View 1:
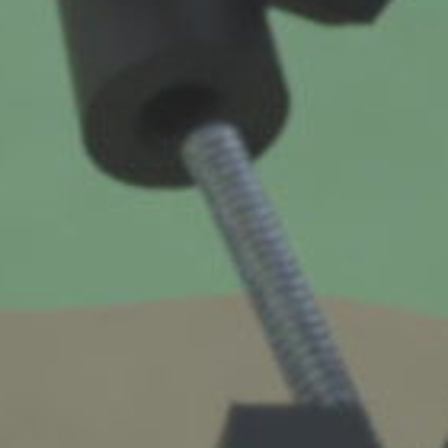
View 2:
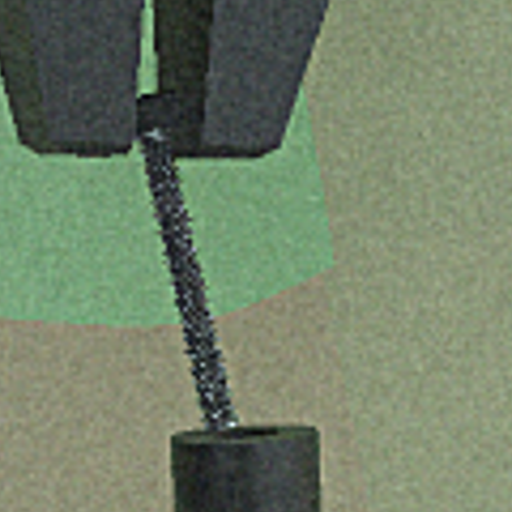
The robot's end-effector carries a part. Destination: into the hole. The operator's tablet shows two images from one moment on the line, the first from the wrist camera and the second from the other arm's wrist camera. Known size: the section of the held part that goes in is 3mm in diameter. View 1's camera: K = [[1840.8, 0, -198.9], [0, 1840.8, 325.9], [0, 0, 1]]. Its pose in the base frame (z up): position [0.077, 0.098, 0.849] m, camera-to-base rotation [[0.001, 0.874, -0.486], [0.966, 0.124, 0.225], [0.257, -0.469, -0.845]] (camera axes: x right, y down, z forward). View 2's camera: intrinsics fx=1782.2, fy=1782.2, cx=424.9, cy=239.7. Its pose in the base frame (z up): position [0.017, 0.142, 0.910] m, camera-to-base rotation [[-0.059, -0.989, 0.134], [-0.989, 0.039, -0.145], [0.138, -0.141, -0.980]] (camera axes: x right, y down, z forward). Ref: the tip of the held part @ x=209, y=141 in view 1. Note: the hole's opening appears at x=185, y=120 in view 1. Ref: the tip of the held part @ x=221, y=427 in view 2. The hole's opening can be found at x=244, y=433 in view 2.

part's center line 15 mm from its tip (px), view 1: x=317, y=379
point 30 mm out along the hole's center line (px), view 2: x=228, y=18
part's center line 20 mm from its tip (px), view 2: x=158, y=159
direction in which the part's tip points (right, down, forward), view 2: [0.22, 0.97, 0.04]
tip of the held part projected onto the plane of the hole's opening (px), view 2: x=221, y=433
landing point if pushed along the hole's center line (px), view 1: x=208, y=135
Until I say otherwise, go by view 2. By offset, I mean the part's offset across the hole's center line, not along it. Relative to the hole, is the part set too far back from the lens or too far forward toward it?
Too far back from the lens, 1 mm.
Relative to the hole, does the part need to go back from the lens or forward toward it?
Forward toward the lens, 1 mm.
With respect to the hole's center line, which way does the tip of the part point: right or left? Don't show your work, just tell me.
right
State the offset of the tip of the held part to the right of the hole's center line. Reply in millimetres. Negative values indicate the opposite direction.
-2
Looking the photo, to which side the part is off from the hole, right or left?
Left
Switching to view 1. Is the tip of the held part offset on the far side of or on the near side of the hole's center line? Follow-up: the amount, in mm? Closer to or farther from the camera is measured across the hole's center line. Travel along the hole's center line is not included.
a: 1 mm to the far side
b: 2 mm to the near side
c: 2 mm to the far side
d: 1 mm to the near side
c
